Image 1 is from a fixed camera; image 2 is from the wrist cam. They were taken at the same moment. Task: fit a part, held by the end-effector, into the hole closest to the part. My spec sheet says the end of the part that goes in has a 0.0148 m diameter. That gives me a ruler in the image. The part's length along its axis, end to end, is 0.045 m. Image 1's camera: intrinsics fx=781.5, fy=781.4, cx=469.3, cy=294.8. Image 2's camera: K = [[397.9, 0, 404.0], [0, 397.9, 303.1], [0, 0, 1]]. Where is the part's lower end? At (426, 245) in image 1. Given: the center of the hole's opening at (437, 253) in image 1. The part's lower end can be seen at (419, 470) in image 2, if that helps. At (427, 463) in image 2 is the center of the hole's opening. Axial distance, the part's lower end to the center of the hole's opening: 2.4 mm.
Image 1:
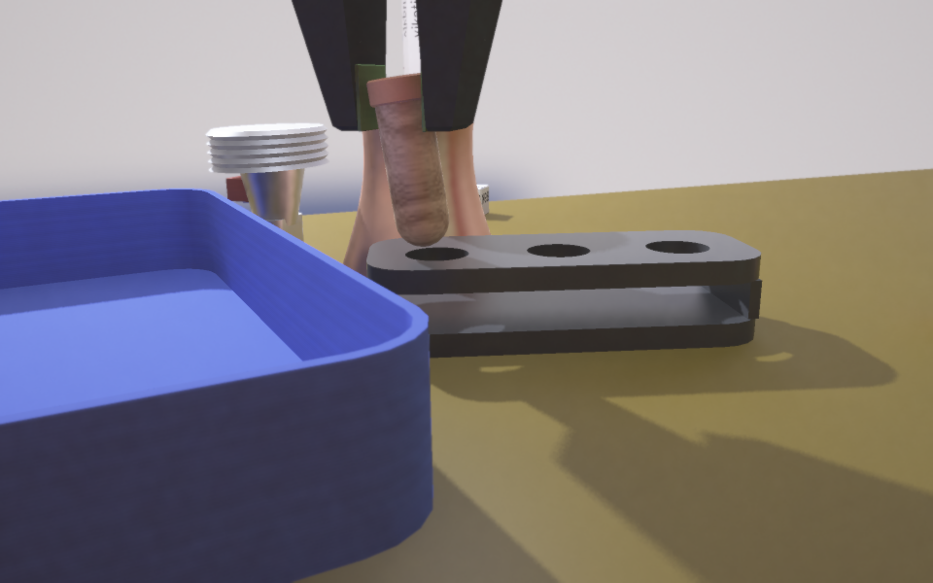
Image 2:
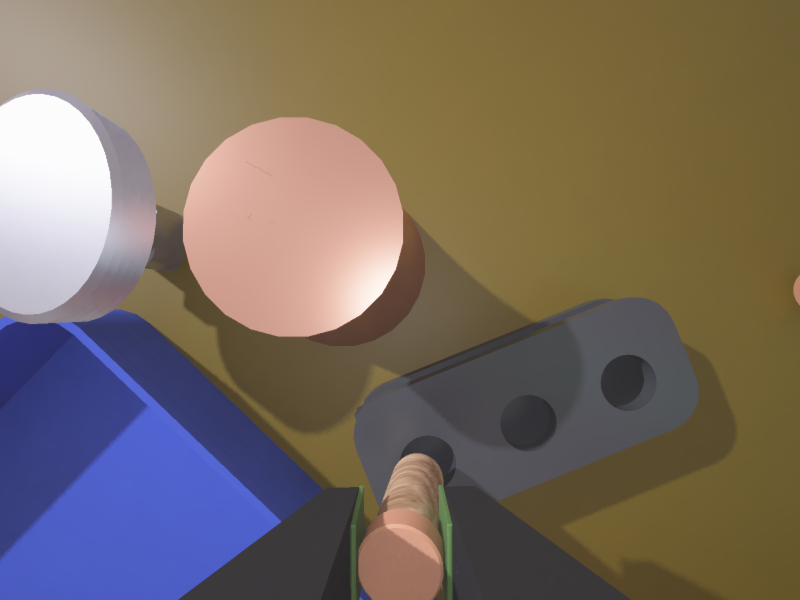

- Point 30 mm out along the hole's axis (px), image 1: (434, 142)
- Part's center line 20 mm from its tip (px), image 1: (414, 172)
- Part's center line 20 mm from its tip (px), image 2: (412, 503)
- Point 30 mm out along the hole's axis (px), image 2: (436, 514)
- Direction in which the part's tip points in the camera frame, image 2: [0.13, -0.01, 0.99]
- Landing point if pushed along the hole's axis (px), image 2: (419, 467)
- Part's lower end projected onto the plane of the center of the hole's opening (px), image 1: (426, 254)
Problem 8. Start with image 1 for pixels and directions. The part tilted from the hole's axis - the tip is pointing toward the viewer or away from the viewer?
Toward
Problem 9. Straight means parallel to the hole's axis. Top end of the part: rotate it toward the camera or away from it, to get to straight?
Toward
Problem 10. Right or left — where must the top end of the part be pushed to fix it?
It must be pushed to the right.
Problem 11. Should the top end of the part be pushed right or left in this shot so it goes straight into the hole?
Right.
